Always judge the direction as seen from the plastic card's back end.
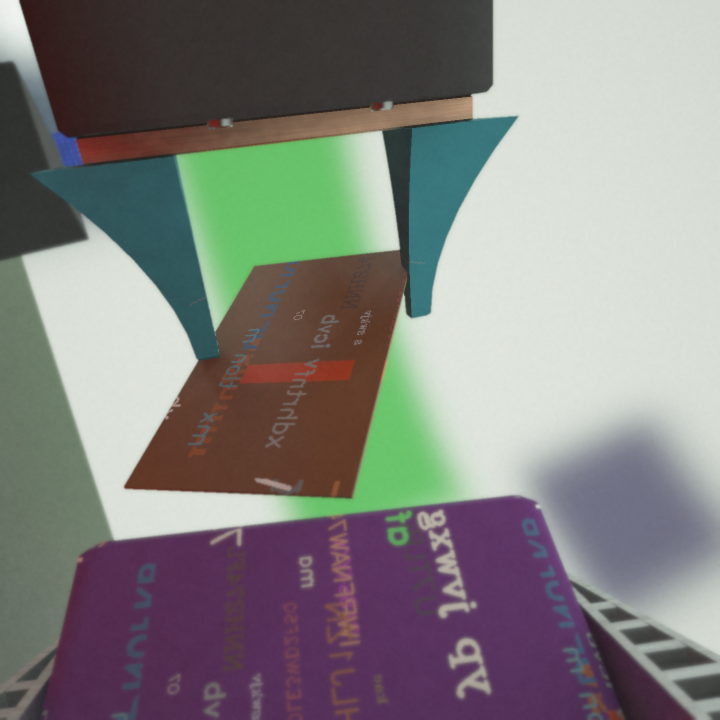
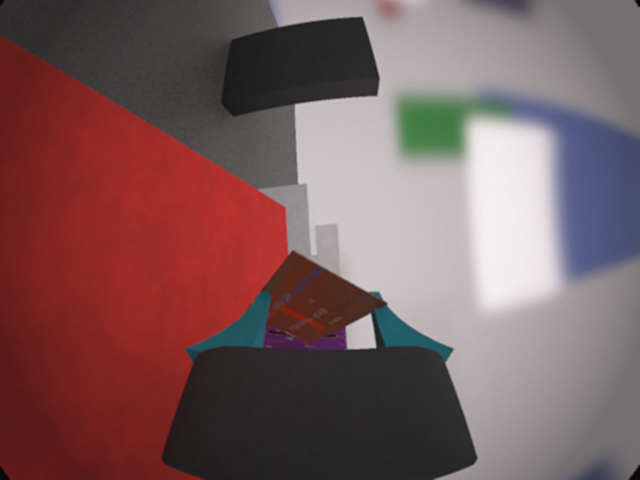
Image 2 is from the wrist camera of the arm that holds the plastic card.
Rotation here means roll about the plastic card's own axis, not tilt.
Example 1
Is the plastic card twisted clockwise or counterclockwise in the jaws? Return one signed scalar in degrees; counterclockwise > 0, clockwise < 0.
-16
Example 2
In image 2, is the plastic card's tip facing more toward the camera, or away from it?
away
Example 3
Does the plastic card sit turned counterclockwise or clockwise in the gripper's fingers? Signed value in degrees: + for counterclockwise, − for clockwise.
-16
